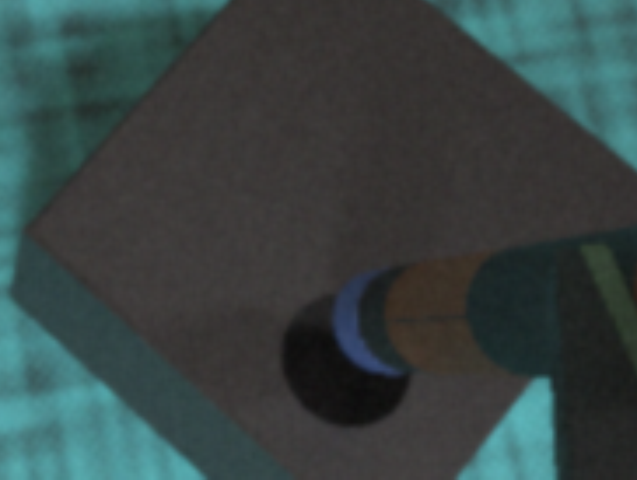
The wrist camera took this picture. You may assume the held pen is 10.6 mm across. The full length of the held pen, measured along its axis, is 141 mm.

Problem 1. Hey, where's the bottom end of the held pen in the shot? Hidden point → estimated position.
[381, 321]

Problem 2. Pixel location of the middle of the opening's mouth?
[346, 359]

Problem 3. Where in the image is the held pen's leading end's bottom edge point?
[383, 362]

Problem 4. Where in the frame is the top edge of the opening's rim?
[340, 293]

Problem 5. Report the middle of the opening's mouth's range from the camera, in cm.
28.5 cm

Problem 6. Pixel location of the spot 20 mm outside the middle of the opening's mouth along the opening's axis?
[378, 325]

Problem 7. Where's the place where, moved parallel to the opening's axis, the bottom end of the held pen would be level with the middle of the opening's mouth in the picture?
[366, 336]

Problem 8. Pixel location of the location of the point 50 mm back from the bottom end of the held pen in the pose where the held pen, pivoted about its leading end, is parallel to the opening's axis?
[481, 214]

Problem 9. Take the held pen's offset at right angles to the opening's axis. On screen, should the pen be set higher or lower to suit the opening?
lower

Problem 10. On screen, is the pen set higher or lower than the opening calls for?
higher

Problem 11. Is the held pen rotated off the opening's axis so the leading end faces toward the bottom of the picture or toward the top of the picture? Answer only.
up

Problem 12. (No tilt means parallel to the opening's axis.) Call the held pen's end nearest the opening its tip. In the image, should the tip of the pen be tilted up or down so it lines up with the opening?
down

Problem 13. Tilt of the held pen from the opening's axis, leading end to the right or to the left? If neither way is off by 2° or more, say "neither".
neither

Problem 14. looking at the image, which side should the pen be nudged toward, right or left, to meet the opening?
left

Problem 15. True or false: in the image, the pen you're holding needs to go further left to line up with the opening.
True
